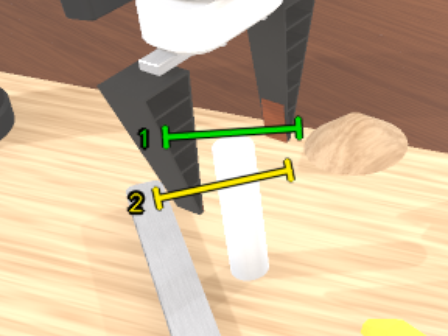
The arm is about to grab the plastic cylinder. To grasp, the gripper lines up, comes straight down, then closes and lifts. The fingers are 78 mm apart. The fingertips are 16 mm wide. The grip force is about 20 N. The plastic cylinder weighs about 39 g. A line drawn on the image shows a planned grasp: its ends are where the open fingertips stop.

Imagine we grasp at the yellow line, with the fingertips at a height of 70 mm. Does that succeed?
Yes
